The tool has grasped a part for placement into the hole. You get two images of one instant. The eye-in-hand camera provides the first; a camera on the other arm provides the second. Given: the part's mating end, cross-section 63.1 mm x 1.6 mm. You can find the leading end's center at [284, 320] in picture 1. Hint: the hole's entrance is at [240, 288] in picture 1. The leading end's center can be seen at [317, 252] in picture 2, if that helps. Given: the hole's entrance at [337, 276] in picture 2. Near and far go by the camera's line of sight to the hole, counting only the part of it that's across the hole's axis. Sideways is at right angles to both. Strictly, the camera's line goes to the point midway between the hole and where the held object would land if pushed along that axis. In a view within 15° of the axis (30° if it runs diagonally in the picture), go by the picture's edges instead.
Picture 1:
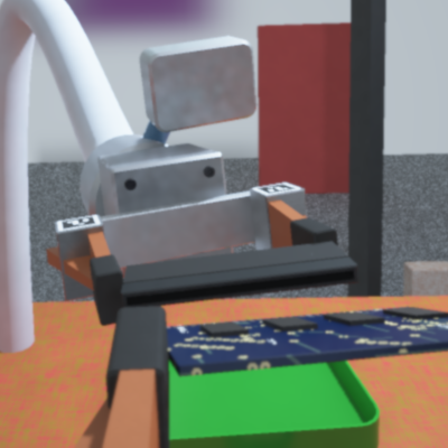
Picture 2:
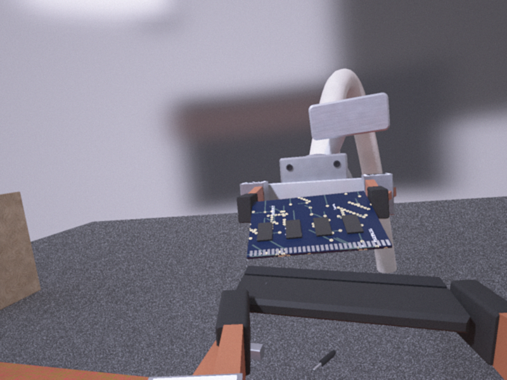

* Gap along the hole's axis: 21.6 mm
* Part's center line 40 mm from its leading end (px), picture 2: [308, 204]
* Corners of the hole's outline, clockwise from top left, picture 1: [126, 297], [352, 270], [353, 279], [127, 306]
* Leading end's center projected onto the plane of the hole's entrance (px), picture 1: [267, 286]
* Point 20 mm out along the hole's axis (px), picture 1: [252, 319]
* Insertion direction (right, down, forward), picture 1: [-0.01, -0.05, 1.00]
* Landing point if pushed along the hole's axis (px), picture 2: [316, 276]

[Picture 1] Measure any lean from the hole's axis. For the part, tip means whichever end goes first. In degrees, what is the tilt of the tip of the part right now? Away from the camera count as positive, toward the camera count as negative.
+15°

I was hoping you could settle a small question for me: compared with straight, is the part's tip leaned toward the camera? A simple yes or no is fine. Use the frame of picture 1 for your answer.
No

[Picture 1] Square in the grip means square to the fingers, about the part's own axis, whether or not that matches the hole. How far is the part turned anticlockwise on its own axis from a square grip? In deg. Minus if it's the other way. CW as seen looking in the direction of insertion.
1
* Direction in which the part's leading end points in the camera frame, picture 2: [-0.06, 0.49, -0.87]

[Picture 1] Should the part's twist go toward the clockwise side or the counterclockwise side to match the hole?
counterclockwise
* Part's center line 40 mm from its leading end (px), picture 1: [359, 345]

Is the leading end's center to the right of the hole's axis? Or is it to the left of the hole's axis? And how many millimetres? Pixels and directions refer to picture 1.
Right, 7.1 mm

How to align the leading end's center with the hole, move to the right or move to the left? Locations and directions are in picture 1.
Left

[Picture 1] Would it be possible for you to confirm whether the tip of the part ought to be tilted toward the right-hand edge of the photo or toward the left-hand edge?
It ought to be tilted toward the right-hand edge.
